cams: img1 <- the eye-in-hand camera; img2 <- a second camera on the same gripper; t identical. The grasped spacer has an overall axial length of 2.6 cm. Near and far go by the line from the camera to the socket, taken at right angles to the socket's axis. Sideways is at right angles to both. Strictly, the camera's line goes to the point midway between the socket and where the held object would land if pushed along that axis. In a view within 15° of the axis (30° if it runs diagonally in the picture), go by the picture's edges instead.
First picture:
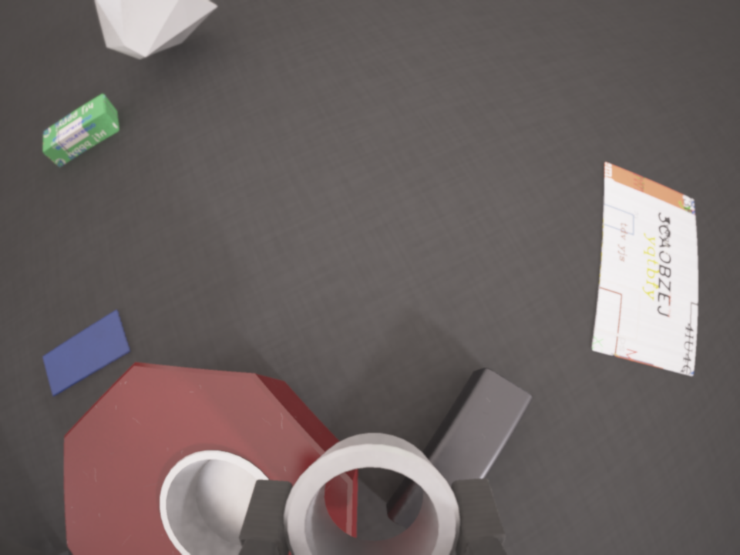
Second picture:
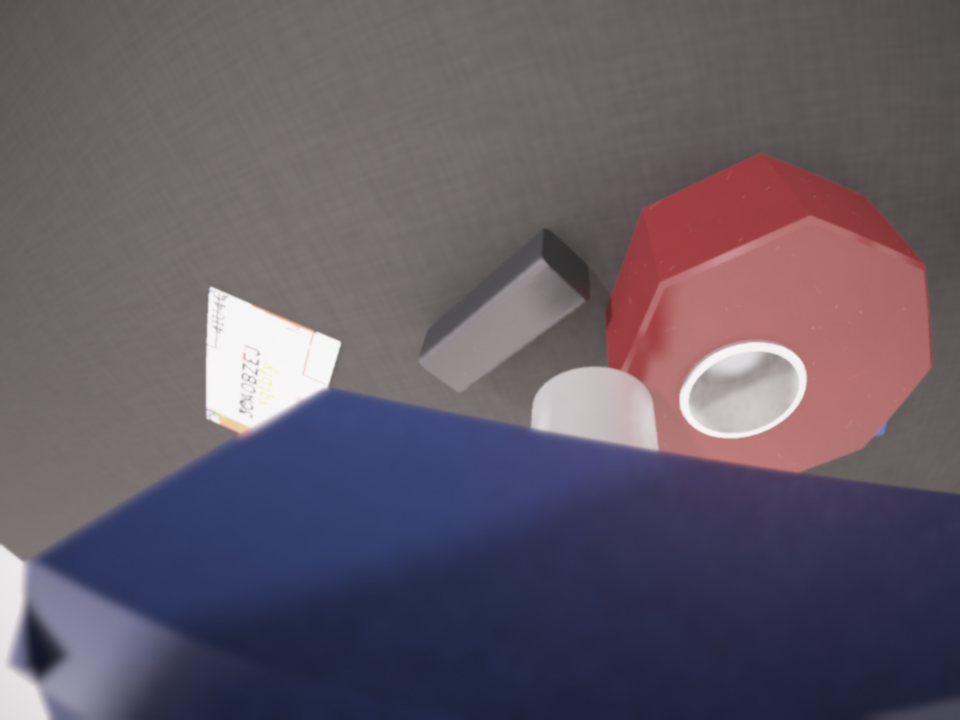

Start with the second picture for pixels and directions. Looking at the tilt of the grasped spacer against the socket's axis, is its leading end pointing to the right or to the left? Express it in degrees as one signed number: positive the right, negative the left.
-0.7

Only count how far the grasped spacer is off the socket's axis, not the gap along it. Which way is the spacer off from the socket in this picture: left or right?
left

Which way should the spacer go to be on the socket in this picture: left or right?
right
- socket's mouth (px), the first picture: [218, 516]
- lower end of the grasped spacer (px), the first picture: [373, 496]
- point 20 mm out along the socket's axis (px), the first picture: [185, 538]
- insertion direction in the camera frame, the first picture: [0.01, 0.30, 0.95]
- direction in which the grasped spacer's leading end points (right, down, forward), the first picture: [0.02, 0.30, 0.95]
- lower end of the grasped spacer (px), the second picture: [592, 411]
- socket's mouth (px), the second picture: [744, 395]
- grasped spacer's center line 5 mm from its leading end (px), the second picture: [593, 426]
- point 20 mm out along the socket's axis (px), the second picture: [760, 457]
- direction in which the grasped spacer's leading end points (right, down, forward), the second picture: [0.13, -0.68, 0.72]
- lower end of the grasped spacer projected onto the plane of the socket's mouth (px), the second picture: [592, 393]
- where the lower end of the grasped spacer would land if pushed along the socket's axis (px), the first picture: [373, 490]

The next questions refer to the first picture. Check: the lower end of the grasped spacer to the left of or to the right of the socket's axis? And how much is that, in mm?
39.1 mm right

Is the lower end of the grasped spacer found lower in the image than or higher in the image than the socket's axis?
higher

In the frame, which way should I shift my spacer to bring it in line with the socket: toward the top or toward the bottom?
bottom

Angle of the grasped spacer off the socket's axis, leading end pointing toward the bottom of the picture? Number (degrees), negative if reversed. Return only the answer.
0.0
